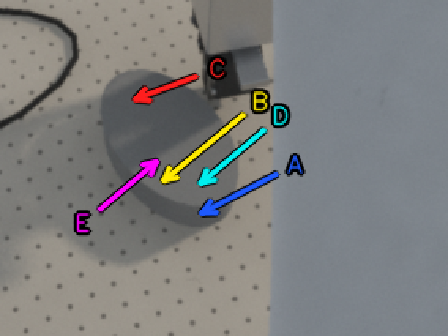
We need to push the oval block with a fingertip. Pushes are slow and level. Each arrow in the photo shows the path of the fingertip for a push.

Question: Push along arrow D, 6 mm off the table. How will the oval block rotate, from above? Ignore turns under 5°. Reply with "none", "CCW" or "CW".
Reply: CW
